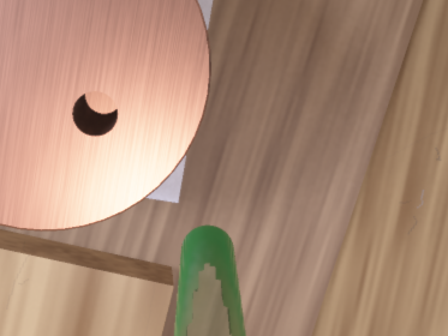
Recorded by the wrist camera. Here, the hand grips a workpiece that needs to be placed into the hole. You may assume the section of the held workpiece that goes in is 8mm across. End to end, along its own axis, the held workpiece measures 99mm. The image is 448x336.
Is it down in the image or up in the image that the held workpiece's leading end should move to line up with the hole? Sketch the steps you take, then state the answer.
Leading end at (207,249), hole at (95,113)
Gap along the axis ≈ 41.6 mm
Pushed straight in, it lands at (193,199)
Its miss has a component of 86.6 px down in the image
Scale that way ≈ 5.19 px/mm
Offset = 86.6 / 5.19 = 16.7 mm
=> up
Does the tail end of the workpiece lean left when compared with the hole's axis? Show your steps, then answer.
Leading end at (207,249)
30 mm back along its center line: (209,307)
If it were straight, that would be at (223,306)
The difference has a component of 14.1 px left
At about 8.14 px/mm, that's 14.1 / 8.14 = 1.7 mm
Its tail end leans asin(1.7 / 30) = 3° that way, so its leading end points right
=> yes
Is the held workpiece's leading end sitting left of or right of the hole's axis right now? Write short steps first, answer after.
Leading end at (207,249), hole at (95,113)
Gap along the axis ≈ 41.6 mm
Pushed straight in, it lands at (193,199)
Its miss has a component of 97.1 px right
Scale that way ≈ 5.27 px/mm
Offset = 97.1 / 5.27 = 18.4 mm
=> right
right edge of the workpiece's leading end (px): (231,249)
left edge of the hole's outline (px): (72,114)
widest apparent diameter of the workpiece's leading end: 47 px
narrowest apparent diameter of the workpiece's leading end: 46 px
